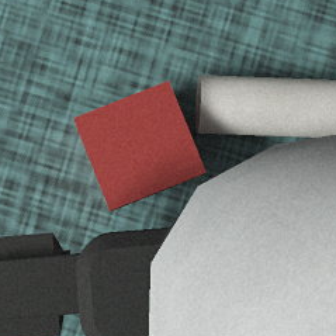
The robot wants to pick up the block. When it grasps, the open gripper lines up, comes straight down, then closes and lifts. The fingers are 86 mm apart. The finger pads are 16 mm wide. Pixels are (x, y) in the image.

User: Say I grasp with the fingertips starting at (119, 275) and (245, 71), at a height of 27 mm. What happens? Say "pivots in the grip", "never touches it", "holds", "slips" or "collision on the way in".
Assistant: slips
